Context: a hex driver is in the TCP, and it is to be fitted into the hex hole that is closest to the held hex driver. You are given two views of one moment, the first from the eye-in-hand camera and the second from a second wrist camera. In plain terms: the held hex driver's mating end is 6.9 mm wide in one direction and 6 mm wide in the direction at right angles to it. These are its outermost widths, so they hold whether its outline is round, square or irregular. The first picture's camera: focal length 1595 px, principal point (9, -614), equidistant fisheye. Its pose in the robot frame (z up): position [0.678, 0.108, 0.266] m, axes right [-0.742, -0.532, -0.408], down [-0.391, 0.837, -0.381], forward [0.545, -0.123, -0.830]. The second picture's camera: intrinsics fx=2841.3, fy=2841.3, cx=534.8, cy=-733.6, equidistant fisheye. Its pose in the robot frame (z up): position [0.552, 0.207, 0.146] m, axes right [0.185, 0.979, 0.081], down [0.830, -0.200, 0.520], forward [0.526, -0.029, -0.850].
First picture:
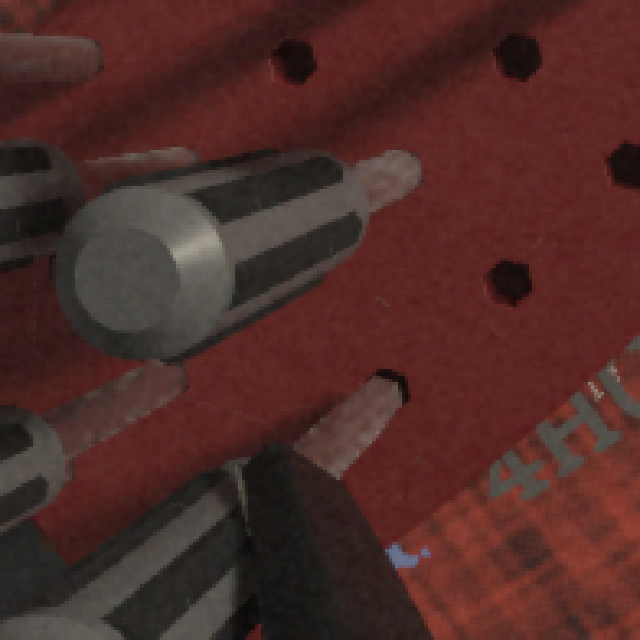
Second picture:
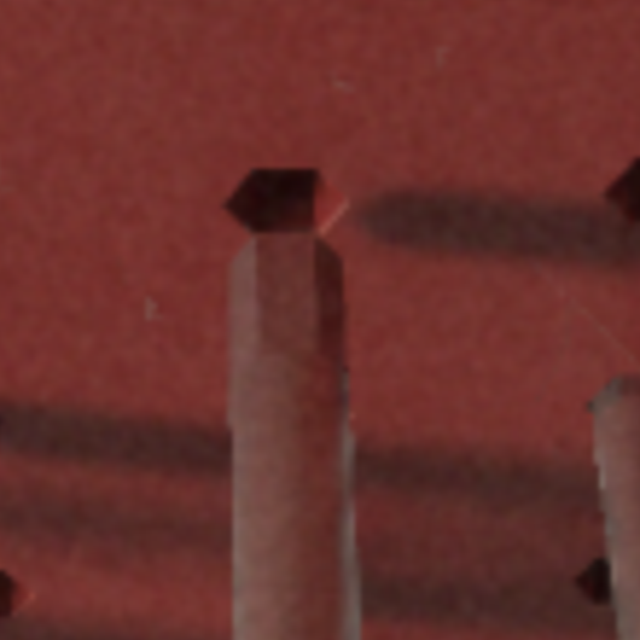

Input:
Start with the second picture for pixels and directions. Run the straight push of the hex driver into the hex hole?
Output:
Yes. It's lined up and straight, so push it straight in.
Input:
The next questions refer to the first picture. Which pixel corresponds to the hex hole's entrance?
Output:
(385, 391)
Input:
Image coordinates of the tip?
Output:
(379, 397)
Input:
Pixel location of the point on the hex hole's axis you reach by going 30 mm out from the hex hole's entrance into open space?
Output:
(339, 438)
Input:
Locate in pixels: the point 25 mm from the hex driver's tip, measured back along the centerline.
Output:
(340, 436)
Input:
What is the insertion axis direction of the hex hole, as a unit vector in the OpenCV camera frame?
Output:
[0.41, 0.38, 0.83]
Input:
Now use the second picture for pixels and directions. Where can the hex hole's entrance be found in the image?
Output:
(285, 204)
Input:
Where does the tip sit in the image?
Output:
(286, 257)
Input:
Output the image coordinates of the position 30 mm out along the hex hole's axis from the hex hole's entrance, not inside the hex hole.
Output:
(297, 608)
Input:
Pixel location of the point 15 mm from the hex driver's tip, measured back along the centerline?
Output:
(291, 454)
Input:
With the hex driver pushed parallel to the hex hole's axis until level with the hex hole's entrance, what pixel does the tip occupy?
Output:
(284, 204)
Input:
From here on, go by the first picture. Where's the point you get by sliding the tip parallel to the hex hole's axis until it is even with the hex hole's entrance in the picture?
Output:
(385, 391)
